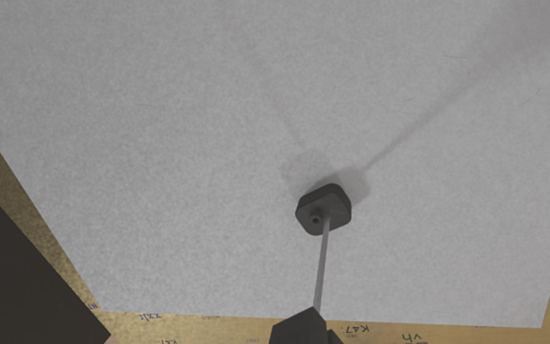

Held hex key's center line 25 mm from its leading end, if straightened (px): (323, 249)
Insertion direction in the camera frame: [0.16, -0.41, 0.90]
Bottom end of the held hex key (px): (327, 216)
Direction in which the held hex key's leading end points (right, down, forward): [0.16, -0.41, 0.90]
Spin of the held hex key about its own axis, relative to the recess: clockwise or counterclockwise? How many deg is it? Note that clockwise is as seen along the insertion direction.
Can't tell exactly from this view: somewhere between 5° clockwise and 47° counterclockwise. I'd look again from closer, or from another side.
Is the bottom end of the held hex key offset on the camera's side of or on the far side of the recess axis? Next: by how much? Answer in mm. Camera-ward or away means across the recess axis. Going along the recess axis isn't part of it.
5.3 mm to the camera's side
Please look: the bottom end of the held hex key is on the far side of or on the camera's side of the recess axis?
Camera's side
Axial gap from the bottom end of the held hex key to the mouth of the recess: 1.4 mm
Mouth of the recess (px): (315, 220)
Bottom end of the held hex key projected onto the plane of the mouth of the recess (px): (328, 214)
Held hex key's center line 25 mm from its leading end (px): (323, 249)
